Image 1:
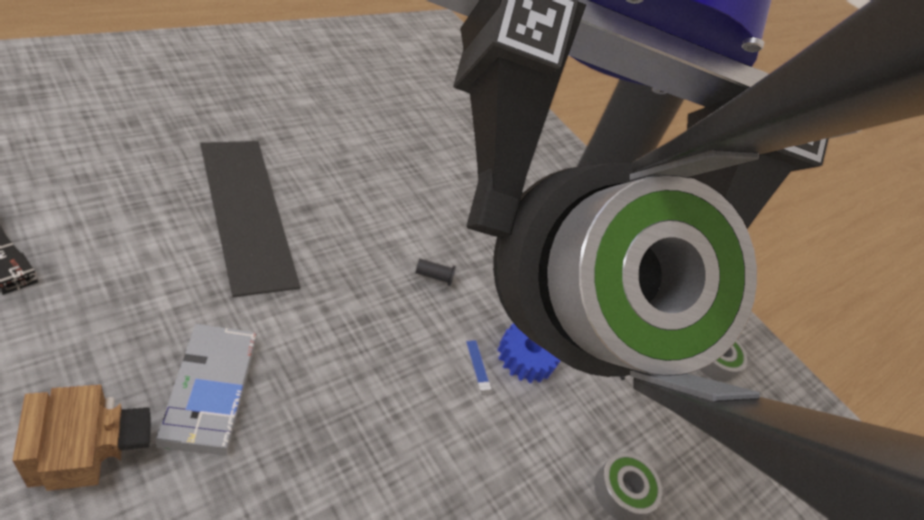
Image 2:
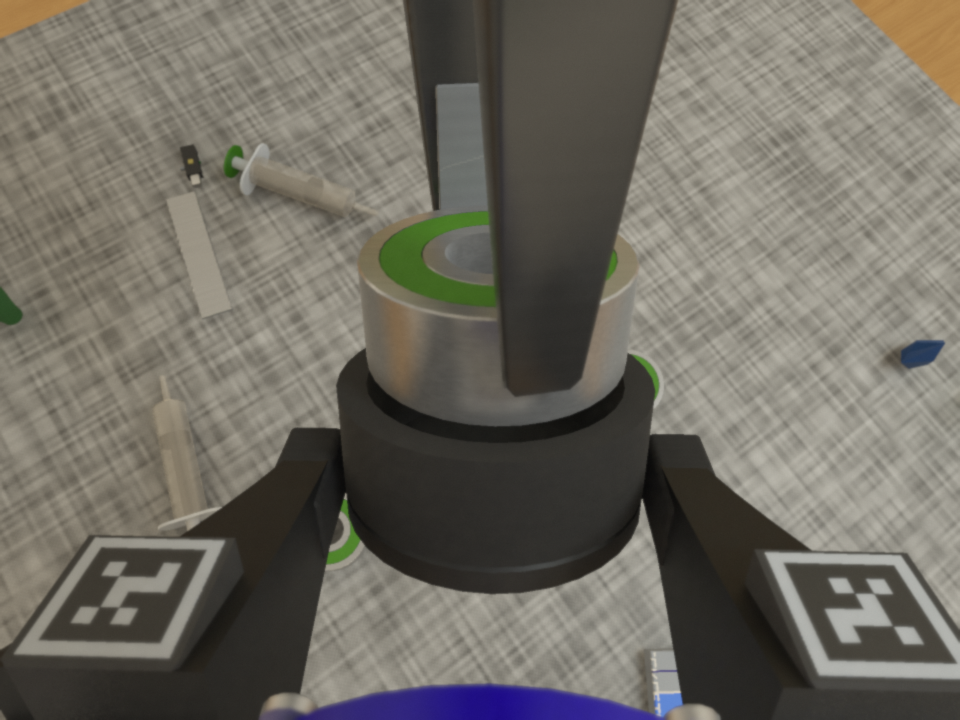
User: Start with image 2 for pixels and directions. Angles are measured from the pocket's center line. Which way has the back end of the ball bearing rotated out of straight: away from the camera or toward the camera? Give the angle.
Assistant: Toward the camera, 8°
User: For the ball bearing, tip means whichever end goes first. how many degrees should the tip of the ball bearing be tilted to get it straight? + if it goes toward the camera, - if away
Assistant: +8°
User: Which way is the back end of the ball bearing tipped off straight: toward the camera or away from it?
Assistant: The back end is tipped toward the camera.
